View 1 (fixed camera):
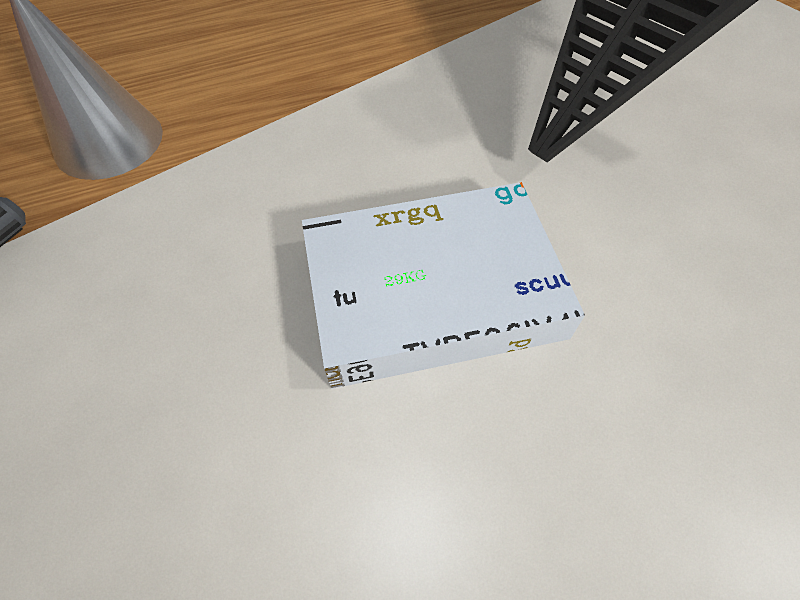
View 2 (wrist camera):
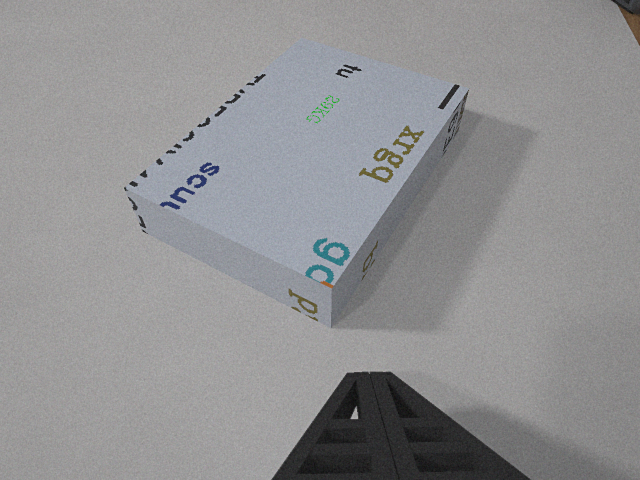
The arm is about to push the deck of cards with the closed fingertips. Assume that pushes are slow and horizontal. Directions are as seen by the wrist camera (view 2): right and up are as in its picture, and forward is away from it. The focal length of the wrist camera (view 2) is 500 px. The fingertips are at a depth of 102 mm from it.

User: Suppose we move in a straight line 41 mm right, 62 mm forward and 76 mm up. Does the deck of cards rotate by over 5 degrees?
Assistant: No

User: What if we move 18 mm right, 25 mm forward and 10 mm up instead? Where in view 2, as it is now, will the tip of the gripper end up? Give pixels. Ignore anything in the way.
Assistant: [430, 317]
